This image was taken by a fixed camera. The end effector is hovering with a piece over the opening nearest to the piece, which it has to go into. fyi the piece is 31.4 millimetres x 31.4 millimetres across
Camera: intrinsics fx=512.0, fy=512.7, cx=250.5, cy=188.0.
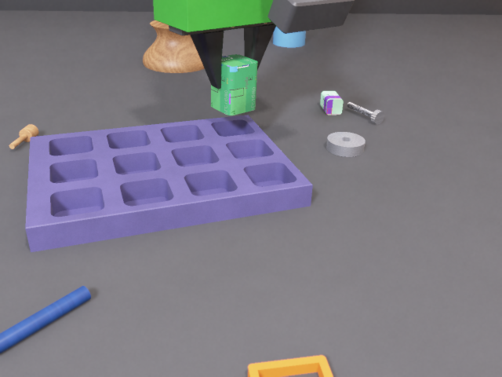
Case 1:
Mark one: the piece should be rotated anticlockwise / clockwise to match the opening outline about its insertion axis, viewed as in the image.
clockwise
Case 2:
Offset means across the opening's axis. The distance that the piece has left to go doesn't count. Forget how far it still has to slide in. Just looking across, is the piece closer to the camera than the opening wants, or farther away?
farther away
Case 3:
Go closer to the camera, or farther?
Closer.
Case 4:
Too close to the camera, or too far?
Too far.
